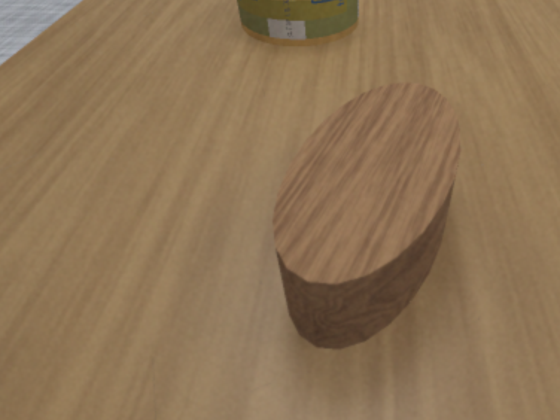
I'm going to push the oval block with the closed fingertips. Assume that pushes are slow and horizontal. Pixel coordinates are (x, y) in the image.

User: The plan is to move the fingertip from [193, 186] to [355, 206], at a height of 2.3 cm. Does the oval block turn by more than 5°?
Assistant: Yes.
